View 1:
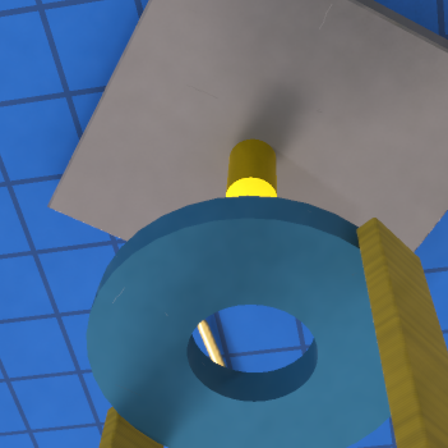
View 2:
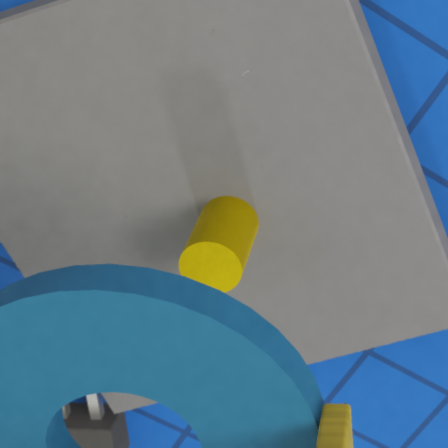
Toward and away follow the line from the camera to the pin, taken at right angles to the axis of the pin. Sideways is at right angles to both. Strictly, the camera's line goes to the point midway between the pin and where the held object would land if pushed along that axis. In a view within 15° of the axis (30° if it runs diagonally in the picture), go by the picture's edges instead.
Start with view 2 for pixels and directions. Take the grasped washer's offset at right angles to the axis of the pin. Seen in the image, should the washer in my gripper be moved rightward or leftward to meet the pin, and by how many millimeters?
Rightward, 1.3 mm

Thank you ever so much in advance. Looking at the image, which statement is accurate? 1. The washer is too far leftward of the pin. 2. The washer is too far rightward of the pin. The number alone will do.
1
